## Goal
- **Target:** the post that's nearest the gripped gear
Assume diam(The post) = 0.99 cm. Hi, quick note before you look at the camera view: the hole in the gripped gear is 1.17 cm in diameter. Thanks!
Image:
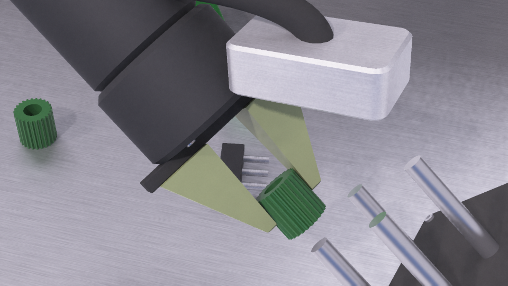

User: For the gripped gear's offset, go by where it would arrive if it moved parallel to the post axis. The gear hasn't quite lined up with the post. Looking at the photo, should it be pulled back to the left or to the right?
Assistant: It should be pulled back to the left.
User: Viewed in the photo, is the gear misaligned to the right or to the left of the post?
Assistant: Right
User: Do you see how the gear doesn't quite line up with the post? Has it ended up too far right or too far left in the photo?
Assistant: It's ended up too far right.
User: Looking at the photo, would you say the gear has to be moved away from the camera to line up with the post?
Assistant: No
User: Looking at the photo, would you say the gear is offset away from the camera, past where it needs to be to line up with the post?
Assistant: Yes
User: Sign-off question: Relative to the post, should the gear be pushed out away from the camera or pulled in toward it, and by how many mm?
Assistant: In toward the camera, 4.4 mm
